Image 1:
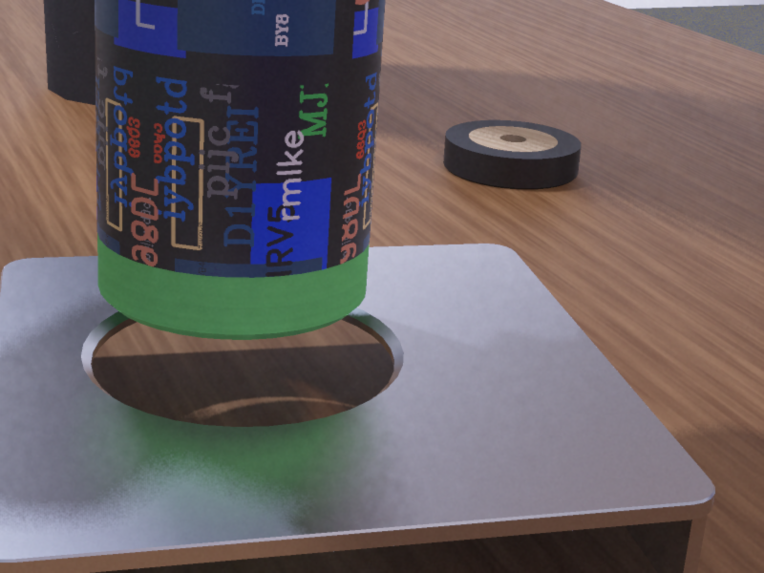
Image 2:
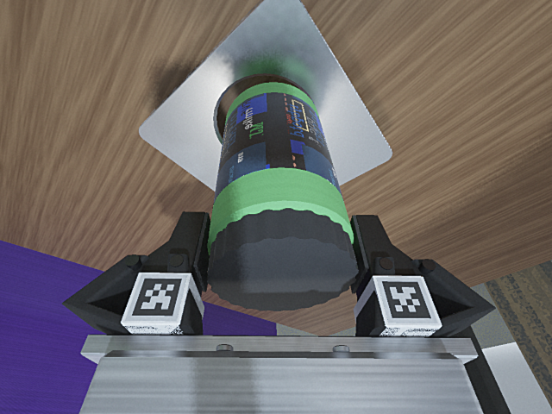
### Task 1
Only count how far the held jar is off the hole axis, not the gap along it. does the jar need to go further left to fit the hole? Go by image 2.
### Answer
yes
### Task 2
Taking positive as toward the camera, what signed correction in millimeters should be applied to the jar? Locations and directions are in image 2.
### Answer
-6.3 mm
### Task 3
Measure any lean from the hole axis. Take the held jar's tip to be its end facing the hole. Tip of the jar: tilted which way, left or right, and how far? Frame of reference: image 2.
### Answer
2° to the left
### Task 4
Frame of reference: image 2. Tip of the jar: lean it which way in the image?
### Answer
Right
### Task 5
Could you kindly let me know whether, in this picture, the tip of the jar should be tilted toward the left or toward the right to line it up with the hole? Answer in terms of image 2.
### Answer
The tip should be tilted toward the right.
